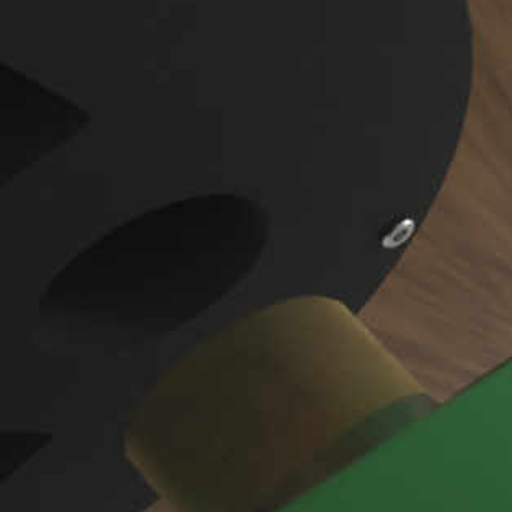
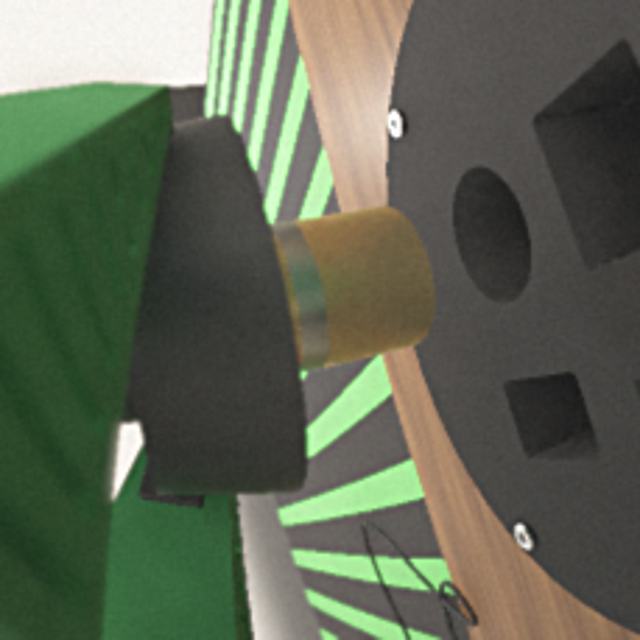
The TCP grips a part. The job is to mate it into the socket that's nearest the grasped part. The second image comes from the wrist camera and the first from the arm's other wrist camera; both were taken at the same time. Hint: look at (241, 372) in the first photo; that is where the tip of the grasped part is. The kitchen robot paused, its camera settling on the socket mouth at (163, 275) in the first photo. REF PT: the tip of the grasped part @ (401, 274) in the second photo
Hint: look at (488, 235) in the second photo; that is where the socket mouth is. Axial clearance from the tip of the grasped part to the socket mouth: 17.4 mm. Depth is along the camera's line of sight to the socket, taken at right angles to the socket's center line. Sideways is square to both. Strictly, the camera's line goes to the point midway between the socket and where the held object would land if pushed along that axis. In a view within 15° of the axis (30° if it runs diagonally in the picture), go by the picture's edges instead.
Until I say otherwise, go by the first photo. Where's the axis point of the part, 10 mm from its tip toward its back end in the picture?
(298, 436)
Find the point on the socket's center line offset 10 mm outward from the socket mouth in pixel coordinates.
(215, 331)
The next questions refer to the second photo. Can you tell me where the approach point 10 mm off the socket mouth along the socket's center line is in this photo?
(437, 249)
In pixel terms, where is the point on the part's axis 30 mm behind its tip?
(213, 308)
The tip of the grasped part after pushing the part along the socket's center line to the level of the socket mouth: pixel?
(493, 250)
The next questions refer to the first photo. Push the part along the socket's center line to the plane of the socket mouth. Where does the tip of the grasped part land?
(147, 269)
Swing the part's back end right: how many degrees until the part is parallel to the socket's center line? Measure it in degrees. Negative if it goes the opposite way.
1
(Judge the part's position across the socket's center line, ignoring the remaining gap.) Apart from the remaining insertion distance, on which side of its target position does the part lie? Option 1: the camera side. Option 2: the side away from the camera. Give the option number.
1
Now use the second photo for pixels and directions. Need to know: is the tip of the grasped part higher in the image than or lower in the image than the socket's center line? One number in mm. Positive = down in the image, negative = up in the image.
3
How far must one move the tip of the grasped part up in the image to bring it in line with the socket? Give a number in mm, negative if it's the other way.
3
